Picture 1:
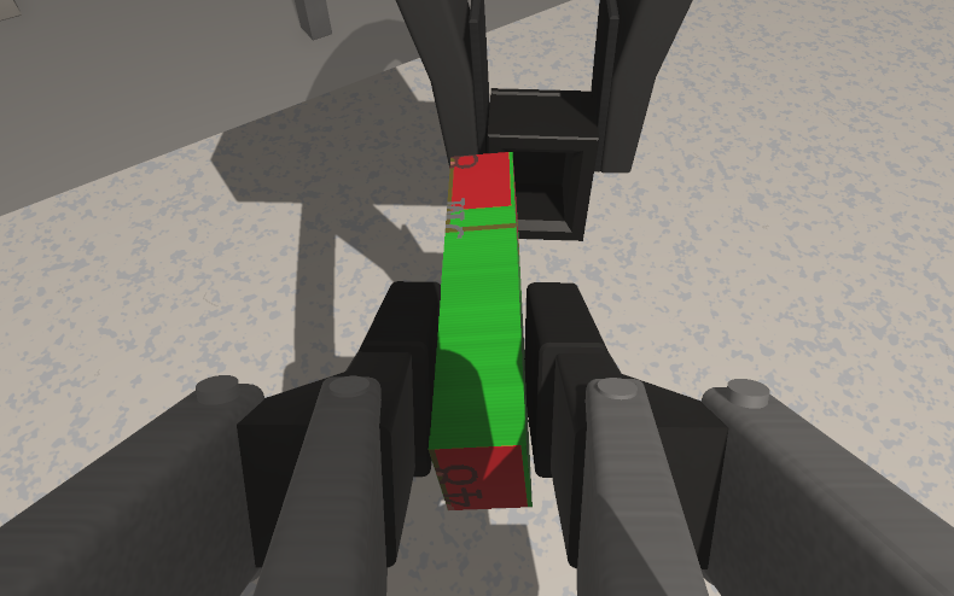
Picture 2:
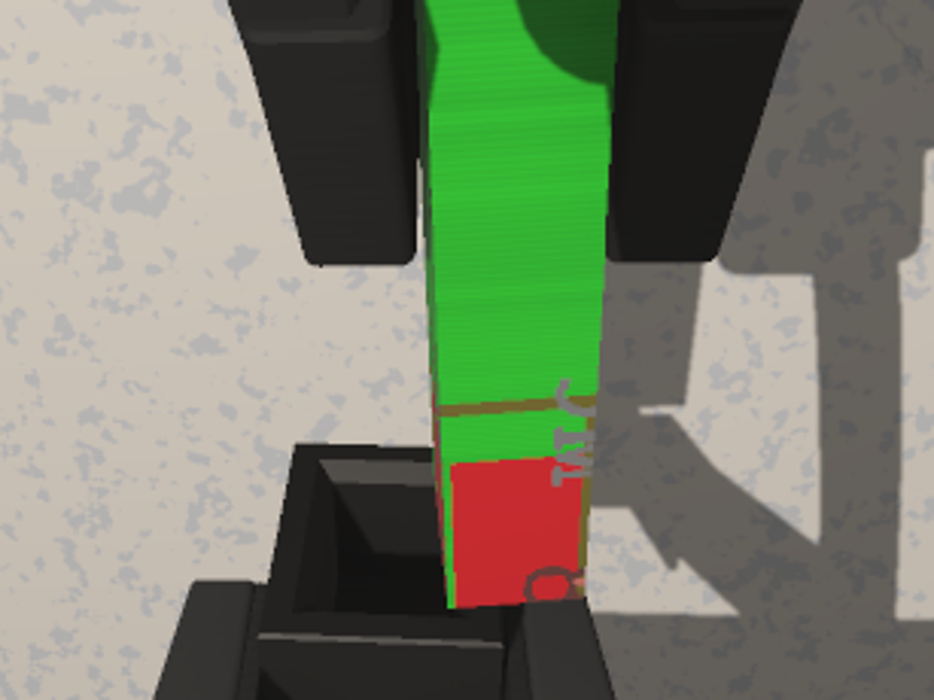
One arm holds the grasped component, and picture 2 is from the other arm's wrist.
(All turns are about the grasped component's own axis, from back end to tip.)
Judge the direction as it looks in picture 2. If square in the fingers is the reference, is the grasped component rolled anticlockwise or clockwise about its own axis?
Anticlockwise
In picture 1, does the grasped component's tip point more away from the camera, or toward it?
Away
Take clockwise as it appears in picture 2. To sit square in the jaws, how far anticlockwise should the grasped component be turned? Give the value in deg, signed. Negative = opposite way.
-6
